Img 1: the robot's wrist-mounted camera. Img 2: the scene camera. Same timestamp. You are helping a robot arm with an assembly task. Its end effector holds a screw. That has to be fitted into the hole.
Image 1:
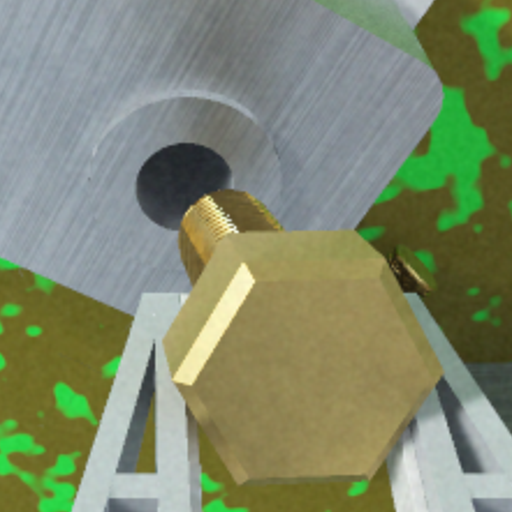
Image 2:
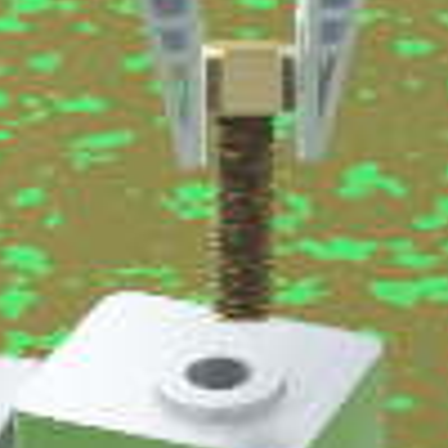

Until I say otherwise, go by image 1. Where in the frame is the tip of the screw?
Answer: (226, 237)

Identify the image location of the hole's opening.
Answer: (184, 188)

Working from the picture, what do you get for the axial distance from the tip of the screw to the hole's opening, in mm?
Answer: 9.5

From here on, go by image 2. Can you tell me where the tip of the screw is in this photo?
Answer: (243, 318)

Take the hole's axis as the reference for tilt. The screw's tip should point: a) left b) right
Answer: b

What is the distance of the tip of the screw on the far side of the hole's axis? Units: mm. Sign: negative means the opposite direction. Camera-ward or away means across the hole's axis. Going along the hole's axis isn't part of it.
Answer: -0.1

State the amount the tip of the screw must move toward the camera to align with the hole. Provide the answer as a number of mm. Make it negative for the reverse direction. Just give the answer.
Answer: -0.1

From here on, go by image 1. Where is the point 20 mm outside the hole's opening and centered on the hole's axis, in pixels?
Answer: (192, 290)

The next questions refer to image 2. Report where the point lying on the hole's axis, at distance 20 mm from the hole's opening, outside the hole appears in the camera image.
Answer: (216, 256)

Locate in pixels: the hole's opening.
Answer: (218, 373)

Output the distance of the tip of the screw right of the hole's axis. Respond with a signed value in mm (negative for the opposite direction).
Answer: 3.8

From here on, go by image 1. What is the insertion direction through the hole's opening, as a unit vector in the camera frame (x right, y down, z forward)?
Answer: [0.00, -0.61, 0.79]

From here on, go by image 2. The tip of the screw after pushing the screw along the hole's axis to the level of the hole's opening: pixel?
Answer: (244, 373)

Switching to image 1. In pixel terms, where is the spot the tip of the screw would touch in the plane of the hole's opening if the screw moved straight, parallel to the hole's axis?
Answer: (220, 192)

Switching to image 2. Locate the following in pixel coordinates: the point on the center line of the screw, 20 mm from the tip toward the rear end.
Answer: (244, 187)

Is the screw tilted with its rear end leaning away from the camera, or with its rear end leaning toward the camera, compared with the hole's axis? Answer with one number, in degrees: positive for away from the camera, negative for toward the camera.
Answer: 17

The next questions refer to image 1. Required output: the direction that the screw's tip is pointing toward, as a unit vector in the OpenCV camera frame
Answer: [-0.06, -0.36, 0.93]

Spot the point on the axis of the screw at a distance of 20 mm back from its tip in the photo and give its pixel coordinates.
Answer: (258, 291)
